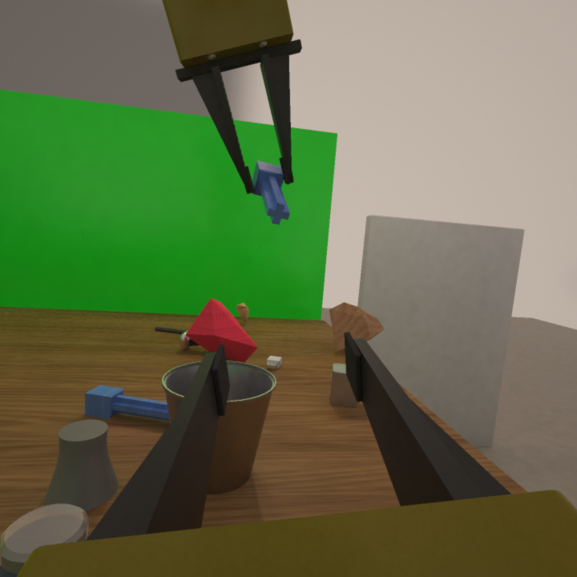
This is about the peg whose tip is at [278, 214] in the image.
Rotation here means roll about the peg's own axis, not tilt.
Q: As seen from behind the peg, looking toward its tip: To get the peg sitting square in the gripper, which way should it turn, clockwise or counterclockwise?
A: Clockwise
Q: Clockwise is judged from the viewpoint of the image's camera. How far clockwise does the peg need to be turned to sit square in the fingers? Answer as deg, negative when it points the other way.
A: -27.6
